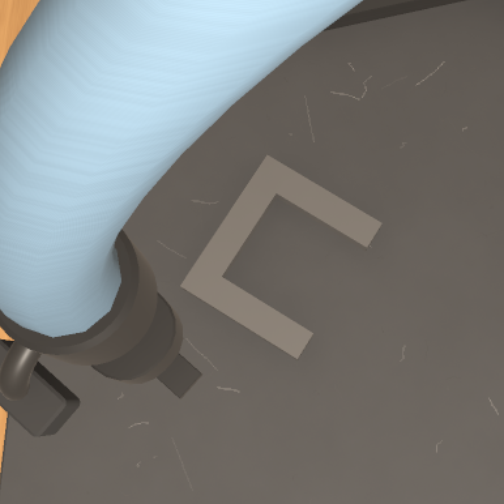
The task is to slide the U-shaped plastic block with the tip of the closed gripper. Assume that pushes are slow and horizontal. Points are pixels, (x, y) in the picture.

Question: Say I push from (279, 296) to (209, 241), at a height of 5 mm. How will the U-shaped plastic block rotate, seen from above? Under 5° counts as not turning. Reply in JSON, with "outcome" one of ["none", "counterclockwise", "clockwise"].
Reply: {"outcome": "clockwise"}
